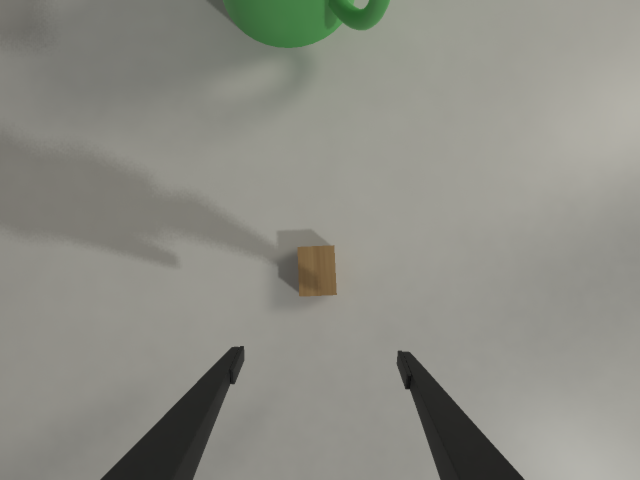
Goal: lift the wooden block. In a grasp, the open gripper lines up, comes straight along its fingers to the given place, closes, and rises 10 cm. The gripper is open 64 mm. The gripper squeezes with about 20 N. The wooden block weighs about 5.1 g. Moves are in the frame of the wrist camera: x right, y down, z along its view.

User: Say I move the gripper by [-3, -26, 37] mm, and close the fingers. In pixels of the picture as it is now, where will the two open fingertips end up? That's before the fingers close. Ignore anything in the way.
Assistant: [255, 278] and [374, 282]

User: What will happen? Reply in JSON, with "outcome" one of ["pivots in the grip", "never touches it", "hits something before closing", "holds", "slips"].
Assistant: {"outcome": "never touches it"}

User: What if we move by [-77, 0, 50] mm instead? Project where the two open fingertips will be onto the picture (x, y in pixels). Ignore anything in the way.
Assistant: [132, 321] and [242, 324]
